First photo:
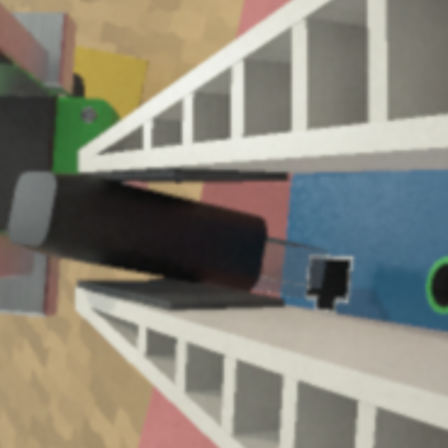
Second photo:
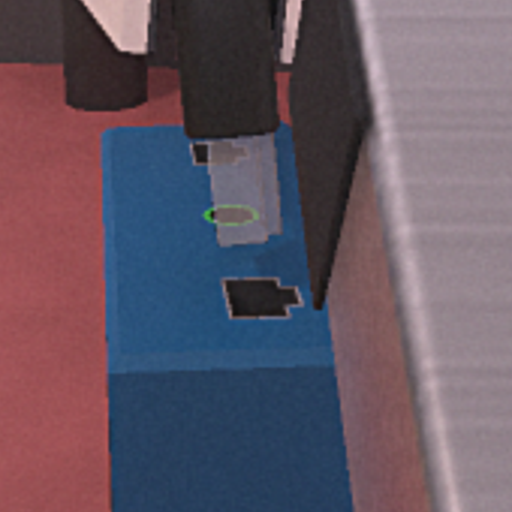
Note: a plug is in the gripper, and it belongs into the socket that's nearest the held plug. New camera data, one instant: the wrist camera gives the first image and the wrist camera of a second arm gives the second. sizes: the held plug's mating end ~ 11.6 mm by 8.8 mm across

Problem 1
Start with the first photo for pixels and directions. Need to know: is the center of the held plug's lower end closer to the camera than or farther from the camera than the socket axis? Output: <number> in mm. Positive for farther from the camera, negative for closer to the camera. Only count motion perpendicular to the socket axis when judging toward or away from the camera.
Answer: -3
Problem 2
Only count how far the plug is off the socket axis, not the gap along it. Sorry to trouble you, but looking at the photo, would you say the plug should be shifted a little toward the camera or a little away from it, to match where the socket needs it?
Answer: away
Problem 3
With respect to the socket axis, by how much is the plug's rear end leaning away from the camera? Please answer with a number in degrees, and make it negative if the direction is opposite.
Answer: -6
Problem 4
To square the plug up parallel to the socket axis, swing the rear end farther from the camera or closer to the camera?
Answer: Farther
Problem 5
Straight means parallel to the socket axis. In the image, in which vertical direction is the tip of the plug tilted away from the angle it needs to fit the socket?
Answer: Down
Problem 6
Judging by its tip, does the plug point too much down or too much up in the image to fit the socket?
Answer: down
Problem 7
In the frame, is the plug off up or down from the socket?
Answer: up
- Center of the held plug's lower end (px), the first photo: (302, 266)
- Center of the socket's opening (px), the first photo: (328, 278)
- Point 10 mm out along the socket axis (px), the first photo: (283, 273)
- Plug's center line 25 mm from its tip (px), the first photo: (187, 241)
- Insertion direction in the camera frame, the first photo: [0.93, 0.13, 0.33]
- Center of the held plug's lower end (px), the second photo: (240, 233)
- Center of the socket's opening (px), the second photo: (254, 297)
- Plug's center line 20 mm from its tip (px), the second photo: (227, 90)
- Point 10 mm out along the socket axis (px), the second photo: (253, 229)
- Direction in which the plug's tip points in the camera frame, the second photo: [0.11, 0.98, 0.15]
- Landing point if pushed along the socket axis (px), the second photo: (241, 288)
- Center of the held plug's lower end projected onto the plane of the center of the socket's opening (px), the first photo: (339, 270)
